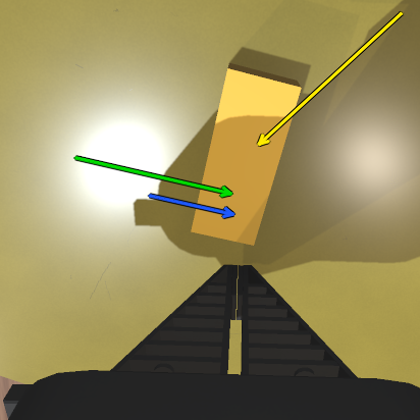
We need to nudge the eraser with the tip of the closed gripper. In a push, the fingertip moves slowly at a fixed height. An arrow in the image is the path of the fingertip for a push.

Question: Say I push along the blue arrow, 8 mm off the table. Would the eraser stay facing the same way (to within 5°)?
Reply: No.
